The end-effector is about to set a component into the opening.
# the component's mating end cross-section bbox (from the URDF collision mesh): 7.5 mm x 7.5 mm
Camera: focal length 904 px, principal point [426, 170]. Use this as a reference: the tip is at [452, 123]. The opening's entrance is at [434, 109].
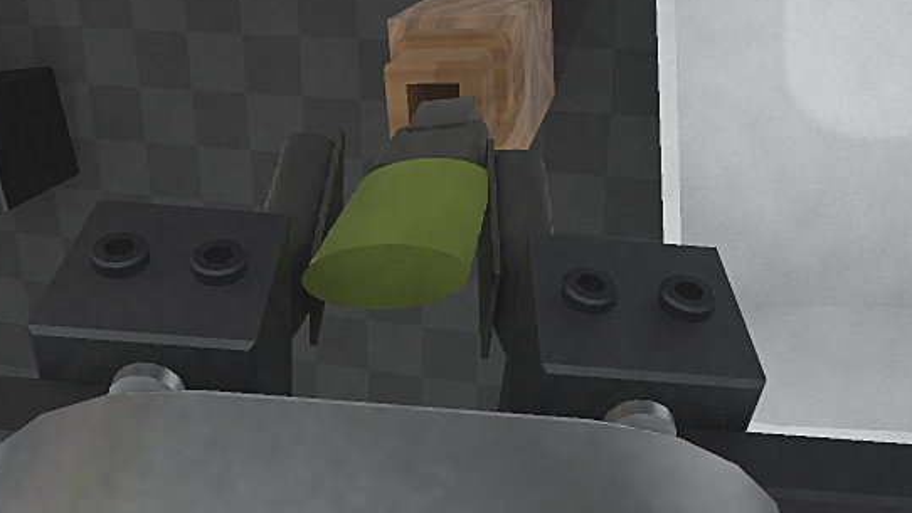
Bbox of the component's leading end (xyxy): [422, 95, 481, 150]
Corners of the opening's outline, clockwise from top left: [405, 83], [459, 82], [462, 135], [410, 136]
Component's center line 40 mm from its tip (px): [399, 242]
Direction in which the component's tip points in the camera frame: [0.16, -0.35, 0.92]
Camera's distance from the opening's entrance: 13.1 cm
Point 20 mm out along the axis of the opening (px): [396, 150]
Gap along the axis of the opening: 2.3 mm
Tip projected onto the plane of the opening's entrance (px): [455, 119]

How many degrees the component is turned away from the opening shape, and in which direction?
4° counterclockwise

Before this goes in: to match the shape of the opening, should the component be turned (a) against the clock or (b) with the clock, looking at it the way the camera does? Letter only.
b

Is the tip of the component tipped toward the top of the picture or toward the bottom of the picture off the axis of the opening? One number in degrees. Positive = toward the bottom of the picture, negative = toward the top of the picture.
-2

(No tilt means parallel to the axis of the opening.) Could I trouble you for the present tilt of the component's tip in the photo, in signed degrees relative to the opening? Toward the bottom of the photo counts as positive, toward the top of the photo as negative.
-2°

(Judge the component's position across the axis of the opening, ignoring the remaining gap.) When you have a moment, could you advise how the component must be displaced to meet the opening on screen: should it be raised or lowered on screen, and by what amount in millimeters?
Raised, 1.2 mm

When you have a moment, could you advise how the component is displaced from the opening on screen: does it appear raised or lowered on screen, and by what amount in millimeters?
Lowered, 1.2 mm

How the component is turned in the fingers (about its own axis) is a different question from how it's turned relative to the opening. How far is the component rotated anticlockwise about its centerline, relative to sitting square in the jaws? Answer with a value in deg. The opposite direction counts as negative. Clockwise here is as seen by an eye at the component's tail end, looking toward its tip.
13

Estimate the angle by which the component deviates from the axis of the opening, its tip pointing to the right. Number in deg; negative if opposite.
-5

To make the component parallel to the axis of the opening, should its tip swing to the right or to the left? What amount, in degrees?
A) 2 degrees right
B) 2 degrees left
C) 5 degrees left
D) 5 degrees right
D
